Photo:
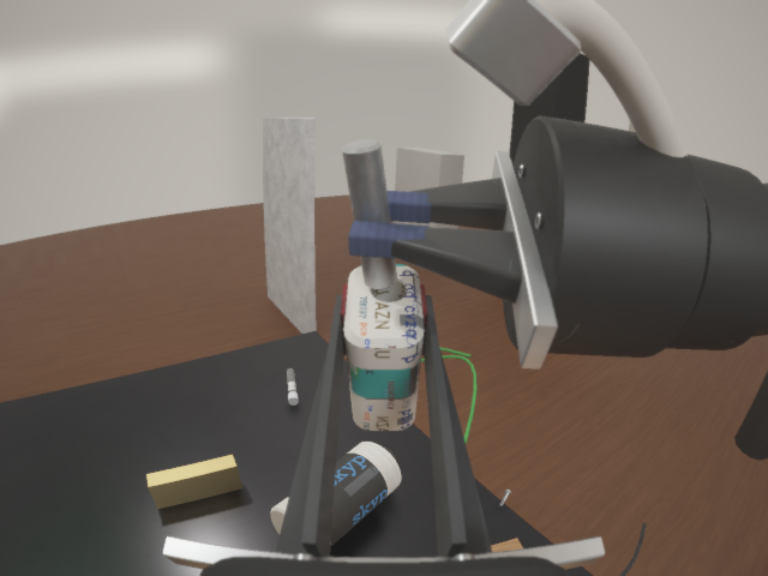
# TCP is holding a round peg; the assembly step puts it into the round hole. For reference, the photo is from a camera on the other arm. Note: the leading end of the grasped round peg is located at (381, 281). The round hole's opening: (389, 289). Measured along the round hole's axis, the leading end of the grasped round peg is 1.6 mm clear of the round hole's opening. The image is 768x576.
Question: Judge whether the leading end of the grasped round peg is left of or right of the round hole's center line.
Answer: left
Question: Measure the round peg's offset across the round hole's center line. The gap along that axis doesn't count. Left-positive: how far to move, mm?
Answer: -3 mm
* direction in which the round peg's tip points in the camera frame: [0.12, 0.81, 0.58]
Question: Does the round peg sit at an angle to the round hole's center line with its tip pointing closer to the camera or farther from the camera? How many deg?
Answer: 6° closer
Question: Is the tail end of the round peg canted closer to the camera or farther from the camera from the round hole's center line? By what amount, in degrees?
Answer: 6° farther
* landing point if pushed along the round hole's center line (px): (381, 285)
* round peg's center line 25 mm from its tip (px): (372, 222)
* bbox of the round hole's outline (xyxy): [371, 278, 406, 301]
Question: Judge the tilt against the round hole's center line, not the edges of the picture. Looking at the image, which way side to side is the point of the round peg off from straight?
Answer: Right
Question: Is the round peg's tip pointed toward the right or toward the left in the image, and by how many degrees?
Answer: Toward the right, 7°
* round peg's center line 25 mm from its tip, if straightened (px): (380, 225)
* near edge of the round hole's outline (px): (389, 301)
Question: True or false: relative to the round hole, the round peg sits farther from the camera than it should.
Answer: True
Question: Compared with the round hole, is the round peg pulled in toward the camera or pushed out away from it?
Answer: Pushed out
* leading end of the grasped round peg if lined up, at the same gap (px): (389, 285)
